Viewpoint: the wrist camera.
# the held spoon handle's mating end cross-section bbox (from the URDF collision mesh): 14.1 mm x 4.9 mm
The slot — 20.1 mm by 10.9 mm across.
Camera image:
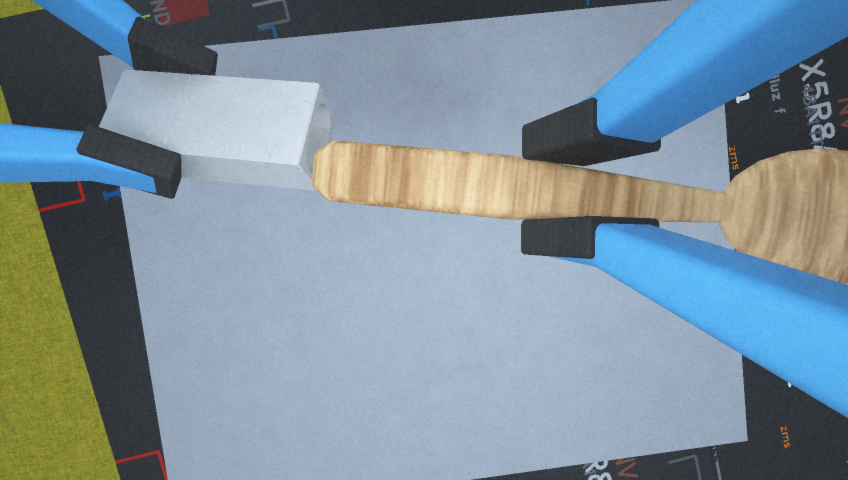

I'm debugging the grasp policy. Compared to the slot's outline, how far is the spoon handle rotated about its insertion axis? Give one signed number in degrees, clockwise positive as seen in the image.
-18°
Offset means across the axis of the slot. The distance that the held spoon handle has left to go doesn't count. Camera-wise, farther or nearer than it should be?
Nearer
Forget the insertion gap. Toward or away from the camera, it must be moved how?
Away from the camera
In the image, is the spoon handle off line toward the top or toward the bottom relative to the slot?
Toward the bottom
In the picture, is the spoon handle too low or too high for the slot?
It's too low in the picture.
